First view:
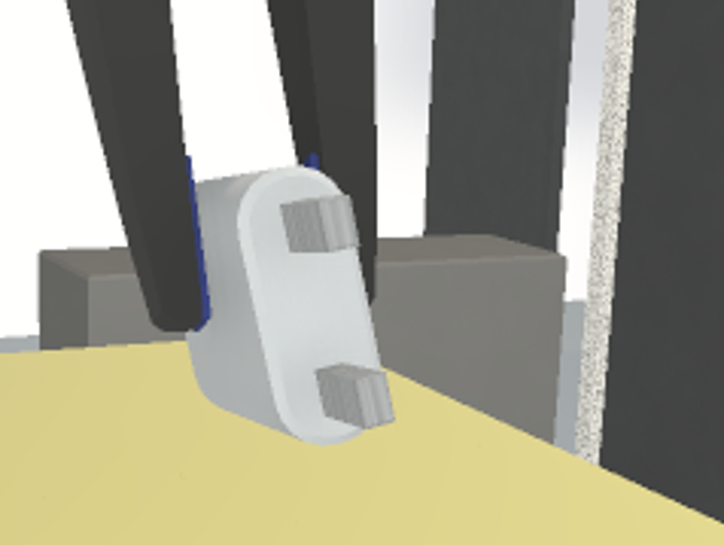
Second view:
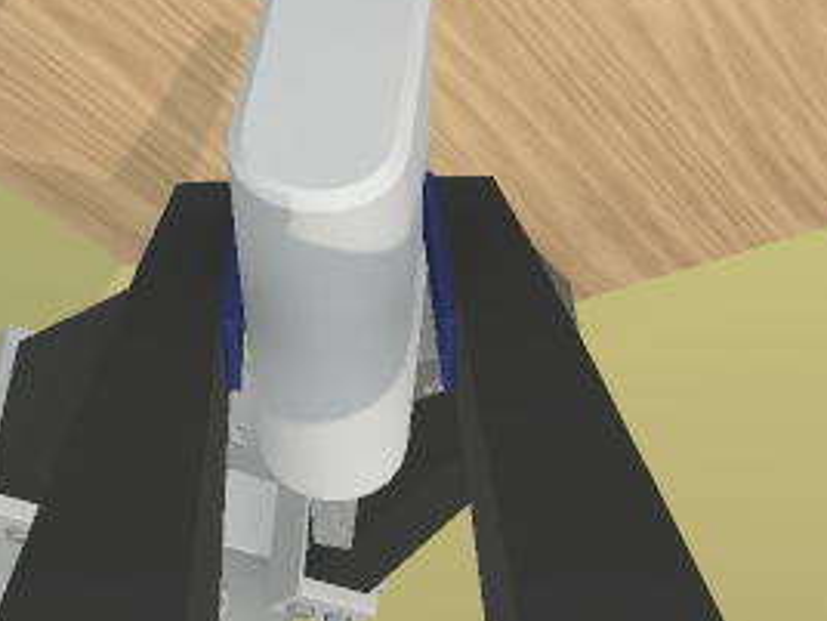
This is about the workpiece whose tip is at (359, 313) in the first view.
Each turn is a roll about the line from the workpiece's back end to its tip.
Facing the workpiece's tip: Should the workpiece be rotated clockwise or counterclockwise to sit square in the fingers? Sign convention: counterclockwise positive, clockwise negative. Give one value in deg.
-10
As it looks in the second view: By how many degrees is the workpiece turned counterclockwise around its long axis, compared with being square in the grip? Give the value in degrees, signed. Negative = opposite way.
-10
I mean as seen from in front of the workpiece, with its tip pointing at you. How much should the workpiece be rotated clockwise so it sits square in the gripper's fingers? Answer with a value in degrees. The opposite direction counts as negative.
+10
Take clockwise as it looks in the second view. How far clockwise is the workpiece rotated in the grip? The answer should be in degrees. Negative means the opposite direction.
+10
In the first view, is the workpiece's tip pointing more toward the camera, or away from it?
toward
